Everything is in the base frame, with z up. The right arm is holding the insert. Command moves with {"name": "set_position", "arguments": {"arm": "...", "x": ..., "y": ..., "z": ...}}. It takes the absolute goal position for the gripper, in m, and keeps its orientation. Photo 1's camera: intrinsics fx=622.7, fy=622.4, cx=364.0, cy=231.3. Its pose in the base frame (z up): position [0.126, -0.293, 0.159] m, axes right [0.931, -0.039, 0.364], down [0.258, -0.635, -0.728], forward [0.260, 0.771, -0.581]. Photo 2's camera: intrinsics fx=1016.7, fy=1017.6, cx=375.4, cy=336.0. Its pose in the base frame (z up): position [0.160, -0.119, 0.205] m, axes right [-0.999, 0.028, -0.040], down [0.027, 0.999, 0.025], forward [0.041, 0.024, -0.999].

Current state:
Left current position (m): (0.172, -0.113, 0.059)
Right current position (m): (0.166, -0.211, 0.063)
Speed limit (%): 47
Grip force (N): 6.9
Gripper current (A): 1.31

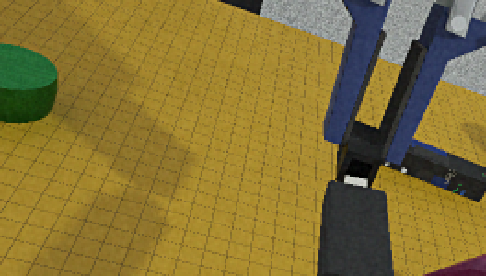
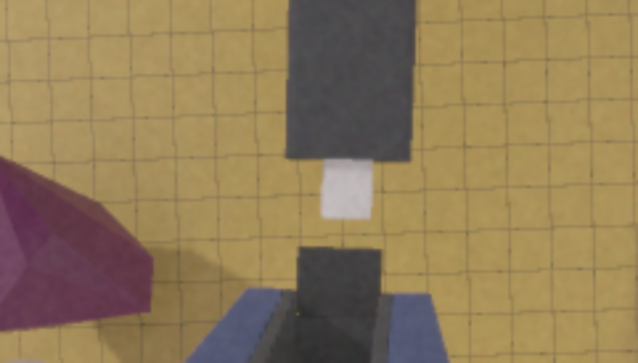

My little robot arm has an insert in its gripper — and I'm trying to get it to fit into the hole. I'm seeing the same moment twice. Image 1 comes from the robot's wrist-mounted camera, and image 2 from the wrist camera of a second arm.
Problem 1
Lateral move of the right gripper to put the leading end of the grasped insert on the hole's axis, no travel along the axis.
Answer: {"name": "set_position", "arguments": {"arm": "right", "x": 0.166, "y": -0.211, "z": 0.066}}

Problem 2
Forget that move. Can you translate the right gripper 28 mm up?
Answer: {"name": "set_position", "arguments": {"arm": "right", "x": 0.166, "y": -0.211, "z": 0.091}}
